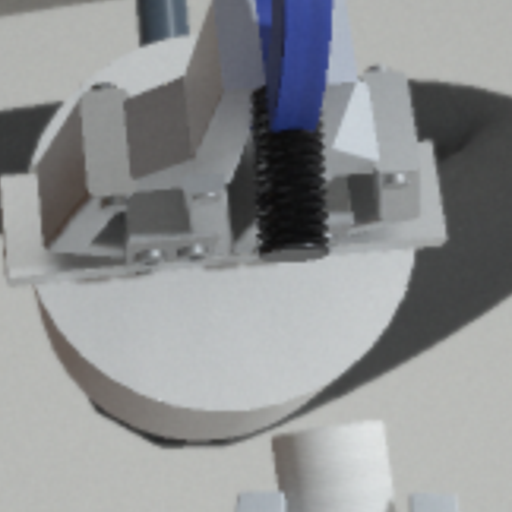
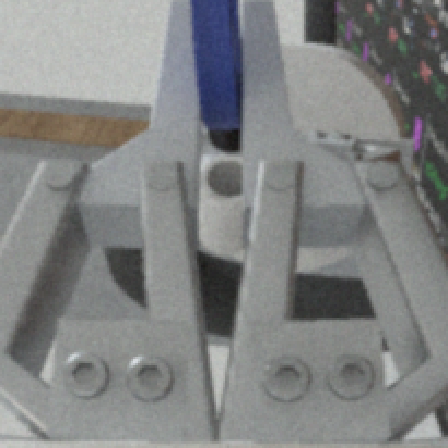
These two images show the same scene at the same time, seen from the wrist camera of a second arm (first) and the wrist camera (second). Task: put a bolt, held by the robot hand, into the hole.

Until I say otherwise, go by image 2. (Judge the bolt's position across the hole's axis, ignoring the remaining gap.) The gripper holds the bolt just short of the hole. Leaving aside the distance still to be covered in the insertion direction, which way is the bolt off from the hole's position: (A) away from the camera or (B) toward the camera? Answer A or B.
B
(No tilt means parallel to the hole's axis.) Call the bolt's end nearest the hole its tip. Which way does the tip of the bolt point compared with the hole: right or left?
Right
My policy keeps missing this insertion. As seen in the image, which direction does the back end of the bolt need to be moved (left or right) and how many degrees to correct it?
Right, 5 degrees
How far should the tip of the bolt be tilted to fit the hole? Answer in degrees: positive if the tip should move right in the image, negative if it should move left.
-5°
